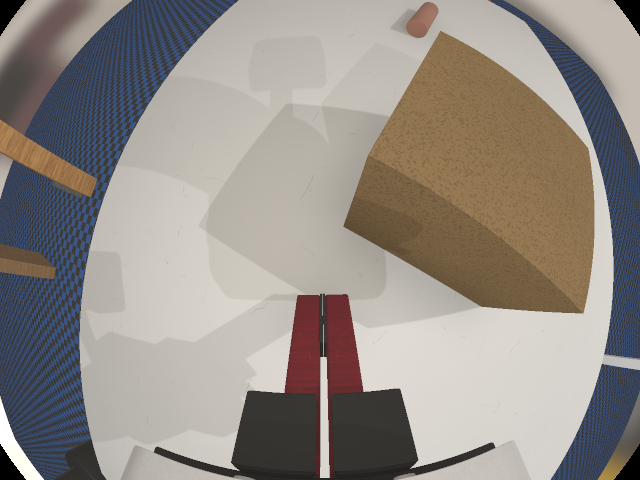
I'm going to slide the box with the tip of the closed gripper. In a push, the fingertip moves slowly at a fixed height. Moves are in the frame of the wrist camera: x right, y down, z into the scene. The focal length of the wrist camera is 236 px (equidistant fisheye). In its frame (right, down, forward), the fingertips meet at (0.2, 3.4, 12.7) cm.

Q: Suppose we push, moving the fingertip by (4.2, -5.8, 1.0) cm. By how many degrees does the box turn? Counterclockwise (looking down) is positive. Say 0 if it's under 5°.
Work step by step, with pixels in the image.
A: The push goes from (322, 301) to (390, 199).
In the image, it goes mostly up.
The center of mass is at (480, 182). Projected to the push's height, it's at (455, 199).
The push's line passes left of the center of mass.
Pushing up, left of the center of mass, turns it clockwise.
Answer: -15

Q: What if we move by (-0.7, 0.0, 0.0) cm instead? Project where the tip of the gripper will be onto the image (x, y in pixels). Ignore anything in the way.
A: (310, 301)
